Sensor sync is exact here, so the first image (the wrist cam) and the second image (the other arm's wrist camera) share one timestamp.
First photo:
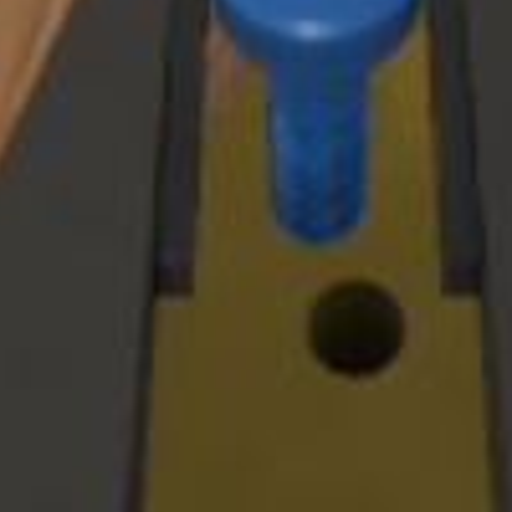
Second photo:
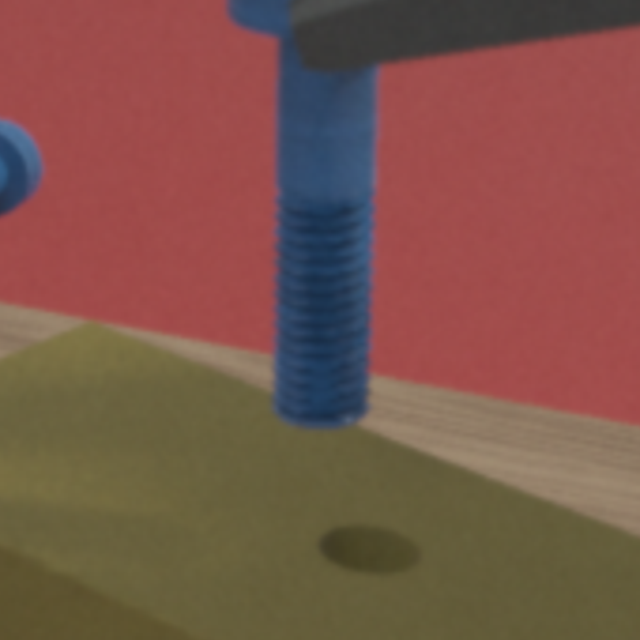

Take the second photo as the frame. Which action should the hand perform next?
Tilt the gripped bolt's upper end 6 degrees right, pivoting on its tip. Shift the gripped bolt 5.4 mm right and 3.7 mm away from the camera. Then push it straight in.
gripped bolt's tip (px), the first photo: (317, 203)
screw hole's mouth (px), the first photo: (355, 327)
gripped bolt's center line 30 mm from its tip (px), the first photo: (317, 6)
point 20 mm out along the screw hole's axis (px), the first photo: (357, 241)
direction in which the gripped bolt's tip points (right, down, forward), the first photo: [0.00, 0.63, 0.77]
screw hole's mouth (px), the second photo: (369, 549)
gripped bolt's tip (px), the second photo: (320, 410)
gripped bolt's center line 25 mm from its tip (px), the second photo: (326, 107)
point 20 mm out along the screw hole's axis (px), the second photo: (400, 328)
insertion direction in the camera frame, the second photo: [-0.07, 0.86, 0.51]
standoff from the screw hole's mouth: 13.7 mm
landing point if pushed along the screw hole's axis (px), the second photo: (301, 561)
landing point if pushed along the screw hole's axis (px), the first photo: (318, 263)
